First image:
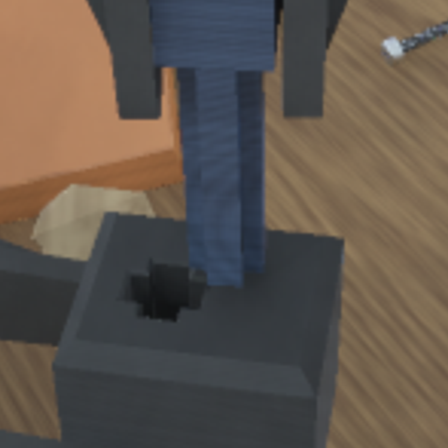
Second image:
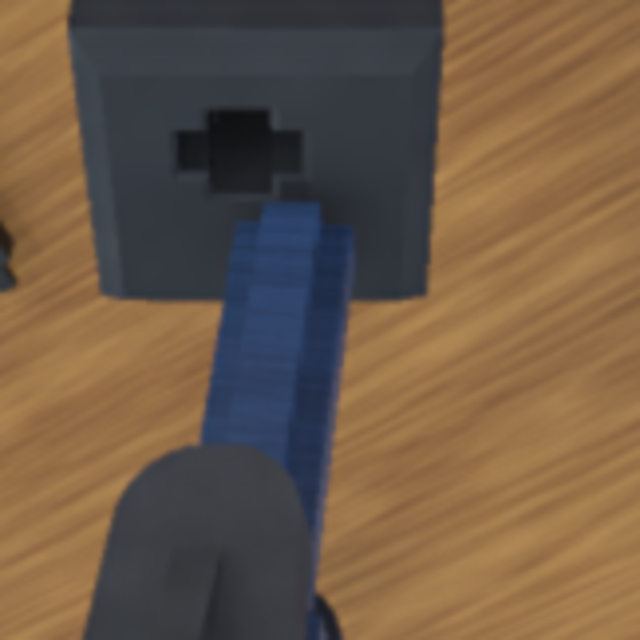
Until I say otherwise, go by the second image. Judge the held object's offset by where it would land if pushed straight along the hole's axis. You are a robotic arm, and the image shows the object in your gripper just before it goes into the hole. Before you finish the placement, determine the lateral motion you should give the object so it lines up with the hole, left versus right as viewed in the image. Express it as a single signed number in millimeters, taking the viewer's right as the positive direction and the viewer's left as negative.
-4.2 mm

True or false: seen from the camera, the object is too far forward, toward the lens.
False

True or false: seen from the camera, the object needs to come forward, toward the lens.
True

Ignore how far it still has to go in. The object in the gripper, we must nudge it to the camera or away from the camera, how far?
To the camera, 6.6 mm.

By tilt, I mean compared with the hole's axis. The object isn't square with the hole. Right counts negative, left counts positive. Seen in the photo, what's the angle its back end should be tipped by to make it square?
-6°

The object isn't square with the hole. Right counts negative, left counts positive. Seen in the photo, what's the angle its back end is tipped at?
6°

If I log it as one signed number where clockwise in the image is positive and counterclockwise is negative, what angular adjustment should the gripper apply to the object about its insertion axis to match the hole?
4°

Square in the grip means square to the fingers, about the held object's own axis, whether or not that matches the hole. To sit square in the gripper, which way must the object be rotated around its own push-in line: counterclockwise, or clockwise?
It must be rotated counterclockwise, by 5 degrees.

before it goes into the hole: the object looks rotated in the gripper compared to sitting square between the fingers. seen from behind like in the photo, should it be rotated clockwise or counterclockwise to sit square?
counterclockwise
